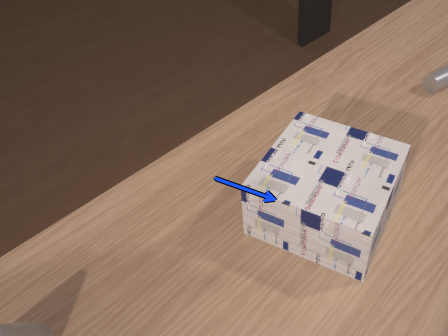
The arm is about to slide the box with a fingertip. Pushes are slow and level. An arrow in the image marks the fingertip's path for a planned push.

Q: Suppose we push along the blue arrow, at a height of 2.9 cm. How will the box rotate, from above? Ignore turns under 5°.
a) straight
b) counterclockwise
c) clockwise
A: b

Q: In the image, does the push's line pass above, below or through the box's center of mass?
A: Below it

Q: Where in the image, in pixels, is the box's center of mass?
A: (328, 188)

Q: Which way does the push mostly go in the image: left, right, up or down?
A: right

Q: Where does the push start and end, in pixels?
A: From (215, 178) to (273, 199)
